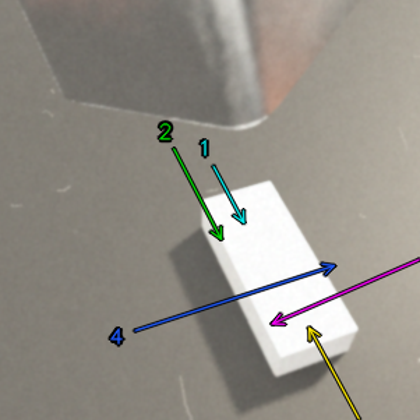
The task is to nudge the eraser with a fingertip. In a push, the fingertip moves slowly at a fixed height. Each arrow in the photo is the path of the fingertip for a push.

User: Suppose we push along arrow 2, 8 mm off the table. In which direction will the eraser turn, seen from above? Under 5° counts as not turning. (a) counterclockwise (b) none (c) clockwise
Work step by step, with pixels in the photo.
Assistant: The push goes from [173, 148] to [221, 239].
In the photo, it goes mostly down.
The center of mass is at [272, 272].
The push's line passes left of the center of mass.
Pushing down, left of the center of mass, turns it counterclockwise.
Answer: a
